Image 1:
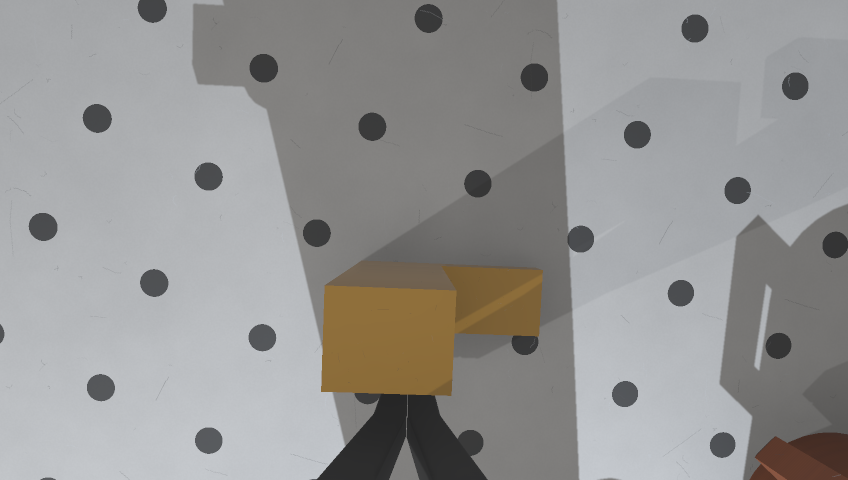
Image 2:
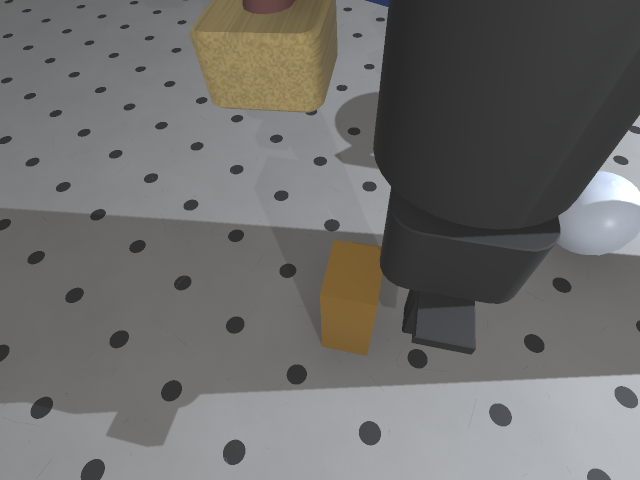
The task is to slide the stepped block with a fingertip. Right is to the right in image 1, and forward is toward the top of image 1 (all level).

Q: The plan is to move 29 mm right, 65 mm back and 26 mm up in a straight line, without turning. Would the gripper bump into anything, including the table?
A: No.
